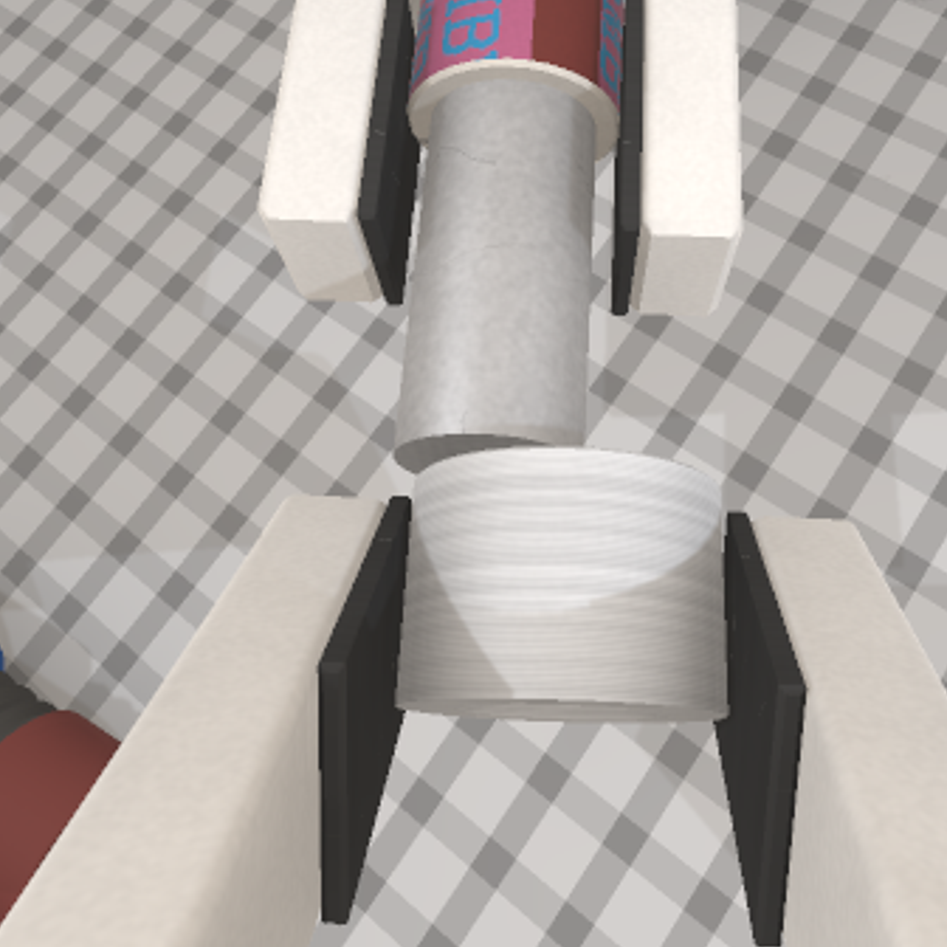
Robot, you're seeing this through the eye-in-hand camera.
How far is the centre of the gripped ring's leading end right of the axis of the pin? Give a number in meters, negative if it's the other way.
0.0079

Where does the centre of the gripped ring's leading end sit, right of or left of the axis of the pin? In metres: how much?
0.0079 m right
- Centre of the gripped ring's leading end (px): (567,489)
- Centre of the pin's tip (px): (488,463)
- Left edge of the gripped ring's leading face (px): (415,483)
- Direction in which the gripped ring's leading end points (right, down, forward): [0.03, -0.91, 0.41]
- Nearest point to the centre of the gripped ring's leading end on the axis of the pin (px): (487,486)
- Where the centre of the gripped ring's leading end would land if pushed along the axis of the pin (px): (568,466)
